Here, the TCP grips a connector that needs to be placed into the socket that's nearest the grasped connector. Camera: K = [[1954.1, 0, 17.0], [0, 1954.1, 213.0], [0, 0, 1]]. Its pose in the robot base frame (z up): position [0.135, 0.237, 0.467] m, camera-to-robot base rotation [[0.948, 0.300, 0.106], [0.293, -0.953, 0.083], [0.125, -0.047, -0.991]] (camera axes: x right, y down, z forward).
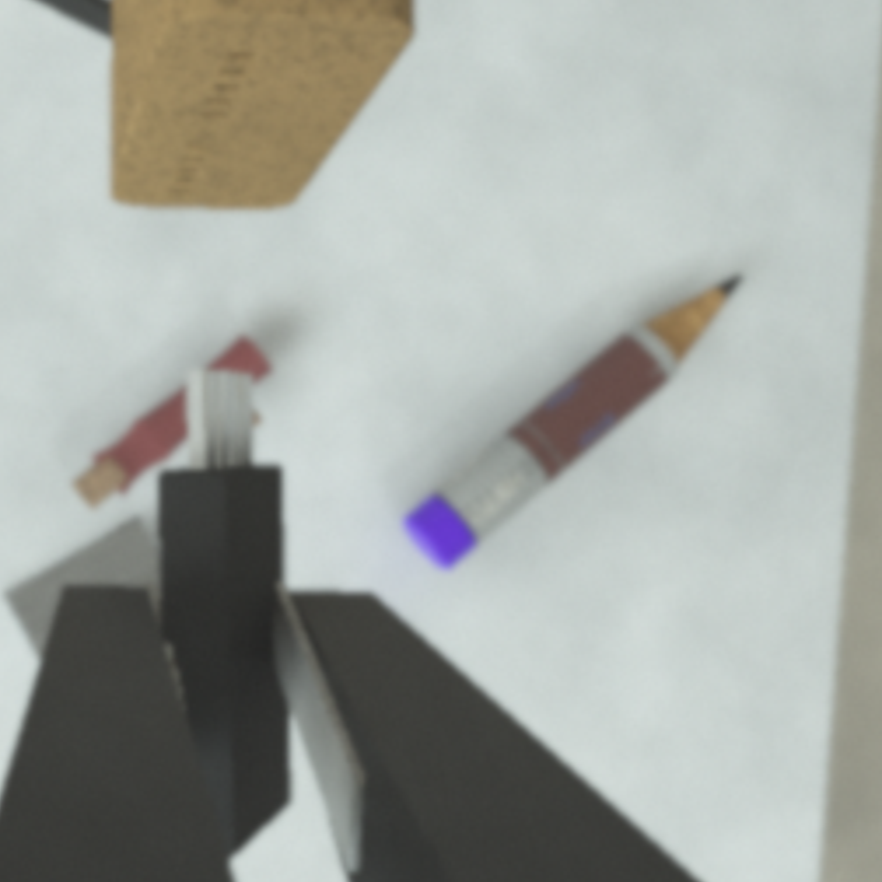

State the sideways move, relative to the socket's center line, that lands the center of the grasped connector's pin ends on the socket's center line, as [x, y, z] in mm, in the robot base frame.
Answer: [-1.0, 0.7, 5.1]
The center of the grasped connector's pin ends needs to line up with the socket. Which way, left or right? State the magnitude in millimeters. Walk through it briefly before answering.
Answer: Tip at x=221, y=371, socket at x=227, y=88
Gap along the axis ≈ 19.0 mm
Pushed straight in, it lands at x=221, y=108
Its miss has a component of 6.1 px left
Scale that way ≈ 14.28 px/mm
Offset = 6.1 / 14.28 = 0.4 mm
Answer: right, 0.4 mm
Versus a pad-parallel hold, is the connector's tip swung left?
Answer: yes
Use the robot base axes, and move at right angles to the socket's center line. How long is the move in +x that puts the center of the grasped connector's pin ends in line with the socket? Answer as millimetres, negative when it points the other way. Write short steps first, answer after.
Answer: Move right ≈ 0.4 mm, along [0.93, 0.28, 0.23]
Move away from the camera ≈ -5.2 mm, along [0.27, -0.10, -0.96]
x: 0.4 × 0.93 + -5.2 × 0.27 = -1.0 mm
Answer: -1.0
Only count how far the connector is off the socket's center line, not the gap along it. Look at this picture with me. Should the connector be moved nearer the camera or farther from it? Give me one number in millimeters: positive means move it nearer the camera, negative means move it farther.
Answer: +5.2 mm
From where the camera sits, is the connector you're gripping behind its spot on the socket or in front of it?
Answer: Behind
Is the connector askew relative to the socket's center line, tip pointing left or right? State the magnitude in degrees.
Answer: left, 1°
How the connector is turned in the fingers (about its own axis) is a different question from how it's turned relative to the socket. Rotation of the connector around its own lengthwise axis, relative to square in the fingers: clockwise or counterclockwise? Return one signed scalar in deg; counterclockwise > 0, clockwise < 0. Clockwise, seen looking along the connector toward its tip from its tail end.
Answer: +21
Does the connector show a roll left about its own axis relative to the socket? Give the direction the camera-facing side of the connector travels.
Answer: yes
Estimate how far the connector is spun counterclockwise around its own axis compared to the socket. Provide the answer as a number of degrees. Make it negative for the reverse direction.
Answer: +21
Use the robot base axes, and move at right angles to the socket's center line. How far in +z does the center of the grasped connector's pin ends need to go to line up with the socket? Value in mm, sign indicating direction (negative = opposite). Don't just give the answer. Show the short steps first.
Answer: Move right ≈ 0.4 mm, along [0.93, 0.28, 0.23]
Move away from the camera ≈ -5.2 mm, along [0.27, -0.10, -0.96]
z: 0.4 × 0.23 + -5.2 × -0.96 = 5.1 mm
Answer: +5.1
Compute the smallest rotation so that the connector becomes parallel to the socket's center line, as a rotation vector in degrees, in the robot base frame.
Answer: [-6, -2, -3]
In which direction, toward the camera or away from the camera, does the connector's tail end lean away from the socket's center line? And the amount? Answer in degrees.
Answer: away, 7°
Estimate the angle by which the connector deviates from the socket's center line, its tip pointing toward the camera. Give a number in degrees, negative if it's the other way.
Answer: +7
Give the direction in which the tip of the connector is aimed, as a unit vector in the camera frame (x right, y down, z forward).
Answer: [-0.01, -0.99, 0.11]
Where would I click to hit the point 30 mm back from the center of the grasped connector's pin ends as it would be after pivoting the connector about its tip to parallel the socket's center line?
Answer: x=221, y=822
